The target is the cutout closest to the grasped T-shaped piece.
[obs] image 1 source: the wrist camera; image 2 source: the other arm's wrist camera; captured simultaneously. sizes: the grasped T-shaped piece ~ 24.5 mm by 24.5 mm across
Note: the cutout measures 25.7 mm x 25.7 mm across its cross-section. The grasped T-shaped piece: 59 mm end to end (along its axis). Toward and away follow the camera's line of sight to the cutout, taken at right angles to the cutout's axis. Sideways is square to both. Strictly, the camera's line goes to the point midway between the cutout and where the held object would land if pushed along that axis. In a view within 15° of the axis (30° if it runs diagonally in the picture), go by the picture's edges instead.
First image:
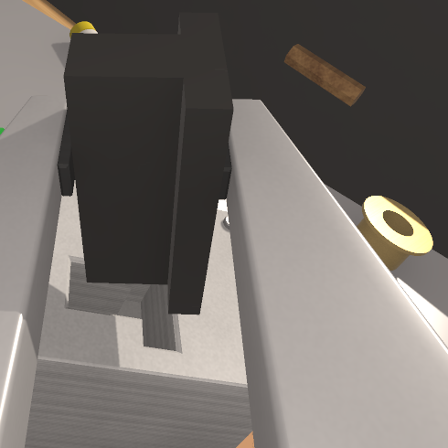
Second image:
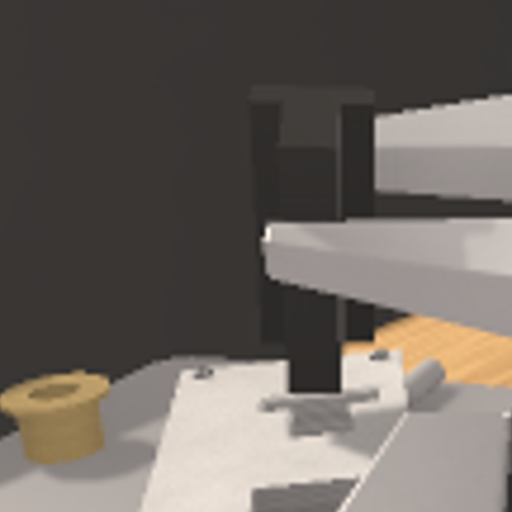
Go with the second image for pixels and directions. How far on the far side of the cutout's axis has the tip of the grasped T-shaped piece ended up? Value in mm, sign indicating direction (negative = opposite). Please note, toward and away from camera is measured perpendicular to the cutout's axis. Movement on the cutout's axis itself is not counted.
0.8
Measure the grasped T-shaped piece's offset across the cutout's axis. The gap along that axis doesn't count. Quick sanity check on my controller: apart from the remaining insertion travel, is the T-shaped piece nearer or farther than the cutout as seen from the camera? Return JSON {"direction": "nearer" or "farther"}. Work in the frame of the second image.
{"direction": "farther"}
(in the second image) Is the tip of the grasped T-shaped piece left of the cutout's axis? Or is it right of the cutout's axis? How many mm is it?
Right, 0.5 mm
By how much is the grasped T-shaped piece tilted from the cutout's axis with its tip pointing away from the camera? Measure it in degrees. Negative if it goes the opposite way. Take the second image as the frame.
19
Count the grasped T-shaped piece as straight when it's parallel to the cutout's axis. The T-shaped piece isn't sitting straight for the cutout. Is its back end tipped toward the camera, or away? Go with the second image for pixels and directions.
Toward
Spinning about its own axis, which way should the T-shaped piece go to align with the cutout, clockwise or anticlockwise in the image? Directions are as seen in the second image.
It should go anticlockwise.
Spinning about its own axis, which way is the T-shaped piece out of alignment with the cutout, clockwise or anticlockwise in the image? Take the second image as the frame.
It's out clockwise.
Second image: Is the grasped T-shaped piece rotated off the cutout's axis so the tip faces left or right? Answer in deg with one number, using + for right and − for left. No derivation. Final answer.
-5
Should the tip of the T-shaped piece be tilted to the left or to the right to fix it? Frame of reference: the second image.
The tip should be tilted to the right.
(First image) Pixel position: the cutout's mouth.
(122, 290)
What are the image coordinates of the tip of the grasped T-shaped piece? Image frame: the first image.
(142, 261)
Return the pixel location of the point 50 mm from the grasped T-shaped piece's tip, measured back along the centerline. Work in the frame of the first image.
(145, 96)
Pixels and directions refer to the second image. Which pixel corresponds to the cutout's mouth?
(320, 412)
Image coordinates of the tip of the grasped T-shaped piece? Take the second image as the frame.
(316, 359)
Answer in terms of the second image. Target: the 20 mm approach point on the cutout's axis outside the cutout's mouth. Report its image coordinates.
(310, 326)
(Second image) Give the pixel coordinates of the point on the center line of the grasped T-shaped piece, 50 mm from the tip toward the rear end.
(311, 156)
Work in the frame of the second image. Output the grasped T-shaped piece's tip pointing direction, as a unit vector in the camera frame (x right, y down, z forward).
[-0.07, 0.78, 0.62]
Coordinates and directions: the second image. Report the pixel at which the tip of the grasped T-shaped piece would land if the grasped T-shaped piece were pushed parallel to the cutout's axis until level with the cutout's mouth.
(323, 411)
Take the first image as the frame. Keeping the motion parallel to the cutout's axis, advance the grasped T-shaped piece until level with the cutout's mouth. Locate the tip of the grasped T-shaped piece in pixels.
(125, 292)
